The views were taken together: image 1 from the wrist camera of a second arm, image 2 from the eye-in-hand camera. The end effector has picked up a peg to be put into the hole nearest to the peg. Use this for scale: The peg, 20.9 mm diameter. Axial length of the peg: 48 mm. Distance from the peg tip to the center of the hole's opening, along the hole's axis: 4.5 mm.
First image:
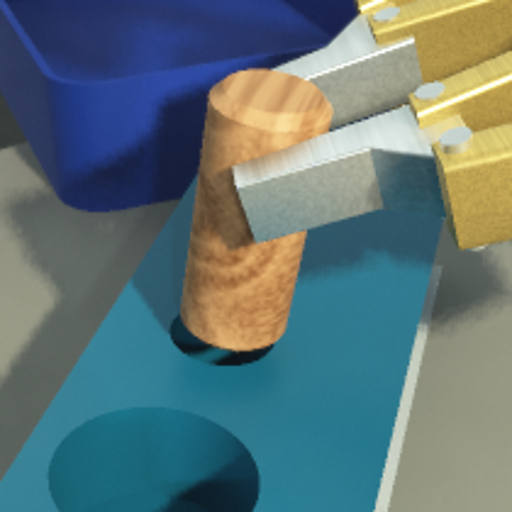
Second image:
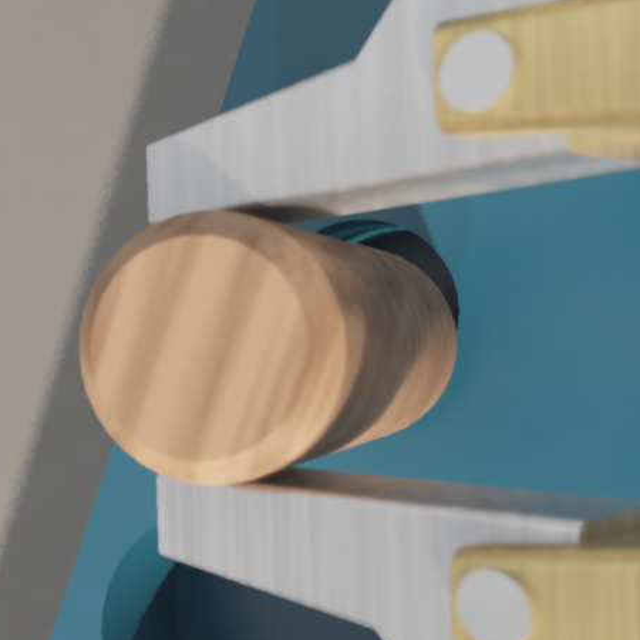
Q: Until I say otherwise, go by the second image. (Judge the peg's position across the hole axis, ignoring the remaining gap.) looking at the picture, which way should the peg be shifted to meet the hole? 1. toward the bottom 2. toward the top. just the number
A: 2
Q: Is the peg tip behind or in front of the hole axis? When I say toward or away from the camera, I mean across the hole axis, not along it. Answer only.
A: In front
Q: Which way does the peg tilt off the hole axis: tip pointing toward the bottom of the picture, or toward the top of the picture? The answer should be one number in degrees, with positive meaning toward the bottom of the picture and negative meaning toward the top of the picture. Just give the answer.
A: 0
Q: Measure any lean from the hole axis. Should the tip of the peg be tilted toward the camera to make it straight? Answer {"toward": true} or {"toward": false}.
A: {"toward": true}
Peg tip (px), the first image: (231, 325)
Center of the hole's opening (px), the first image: (222, 333)
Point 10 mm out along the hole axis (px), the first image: (227, 291)
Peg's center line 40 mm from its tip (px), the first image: (265, 135)
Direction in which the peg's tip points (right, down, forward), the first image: [-0.10, 0.74, 0.67]
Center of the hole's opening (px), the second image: (356, 313)
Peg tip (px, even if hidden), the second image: (355, 343)
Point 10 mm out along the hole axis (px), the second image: (329, 311)
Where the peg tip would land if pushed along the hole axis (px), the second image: (367, 343)
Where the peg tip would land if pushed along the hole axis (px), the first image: (229, 343)
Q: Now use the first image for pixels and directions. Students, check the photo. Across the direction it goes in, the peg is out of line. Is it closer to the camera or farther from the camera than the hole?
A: Closer
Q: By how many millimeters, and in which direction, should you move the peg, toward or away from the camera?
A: 3.3 mm away from the camera
